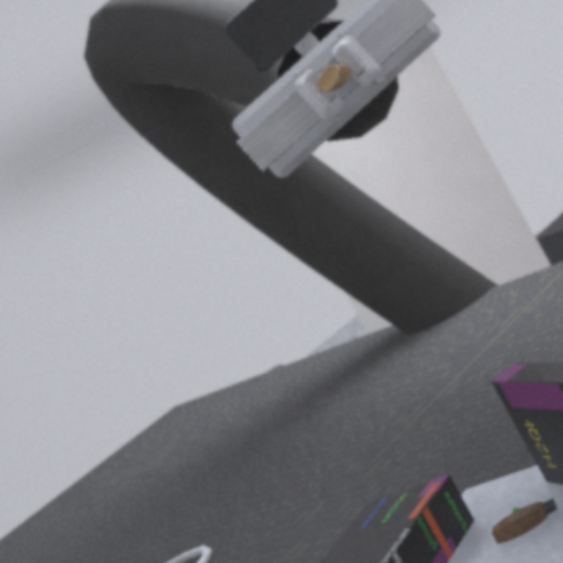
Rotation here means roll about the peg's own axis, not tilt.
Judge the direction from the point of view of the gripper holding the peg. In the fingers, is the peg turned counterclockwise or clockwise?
clockwise
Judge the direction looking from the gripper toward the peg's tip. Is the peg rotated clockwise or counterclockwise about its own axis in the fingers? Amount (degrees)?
clockwise, 16°
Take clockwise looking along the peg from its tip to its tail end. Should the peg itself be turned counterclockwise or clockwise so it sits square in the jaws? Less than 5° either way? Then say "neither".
clockwise
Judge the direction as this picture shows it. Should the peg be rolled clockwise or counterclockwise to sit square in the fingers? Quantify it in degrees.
clockwise, 16°
